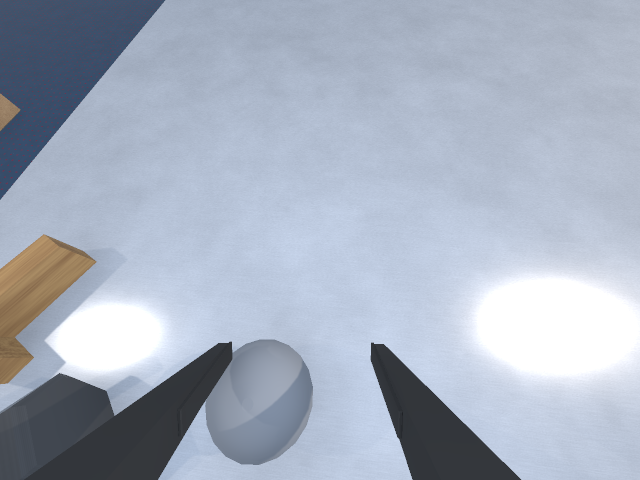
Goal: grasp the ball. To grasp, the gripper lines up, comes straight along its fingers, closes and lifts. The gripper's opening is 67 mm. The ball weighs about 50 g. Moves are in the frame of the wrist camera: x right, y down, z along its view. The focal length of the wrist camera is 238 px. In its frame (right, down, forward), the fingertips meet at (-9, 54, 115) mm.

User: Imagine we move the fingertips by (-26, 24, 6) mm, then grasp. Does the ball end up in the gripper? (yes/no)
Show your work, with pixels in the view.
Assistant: Open fingertips: (185, 391) and (316, 392)
Their height above the table: 34 mm
Way in: clear.
The fingers overlap it by 22 mm from their tips.
Width at the pads: 51 mm
Once gripped, the pads press on it about 10° from head-on.
Weight: about 50 g
Center of mass: (262, 394)
The pads can hold that.
Answer: yes

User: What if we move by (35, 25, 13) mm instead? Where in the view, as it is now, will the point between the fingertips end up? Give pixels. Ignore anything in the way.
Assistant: (369, 386)

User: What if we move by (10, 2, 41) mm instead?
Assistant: (321, 324)

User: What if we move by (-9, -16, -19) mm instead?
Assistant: (275, 333)

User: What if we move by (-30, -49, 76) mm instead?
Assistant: (271, 245)
